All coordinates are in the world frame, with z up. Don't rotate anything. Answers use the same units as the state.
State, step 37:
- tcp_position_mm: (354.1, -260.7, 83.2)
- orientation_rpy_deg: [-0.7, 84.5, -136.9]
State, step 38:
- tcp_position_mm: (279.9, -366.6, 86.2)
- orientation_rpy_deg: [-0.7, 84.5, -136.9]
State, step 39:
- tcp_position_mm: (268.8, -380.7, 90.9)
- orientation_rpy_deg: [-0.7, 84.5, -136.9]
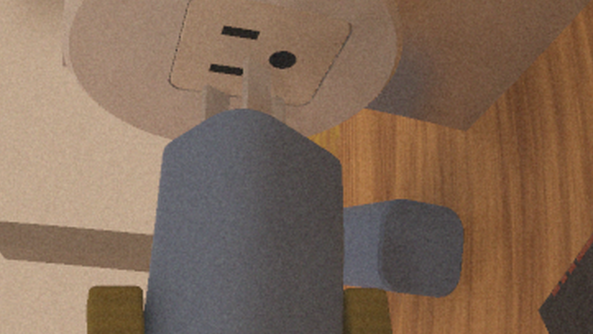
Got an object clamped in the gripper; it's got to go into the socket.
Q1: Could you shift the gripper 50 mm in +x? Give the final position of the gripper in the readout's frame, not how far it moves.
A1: (318.8, -380.7, 90.9)
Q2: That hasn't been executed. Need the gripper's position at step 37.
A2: (354.1, -260.7, 83.2)
